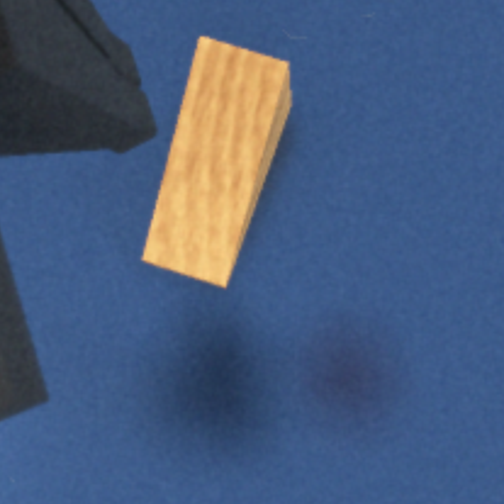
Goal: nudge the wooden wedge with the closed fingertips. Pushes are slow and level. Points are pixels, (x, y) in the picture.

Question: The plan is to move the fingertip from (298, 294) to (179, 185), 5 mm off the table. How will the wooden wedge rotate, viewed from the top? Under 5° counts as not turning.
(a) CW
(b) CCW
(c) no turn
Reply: a
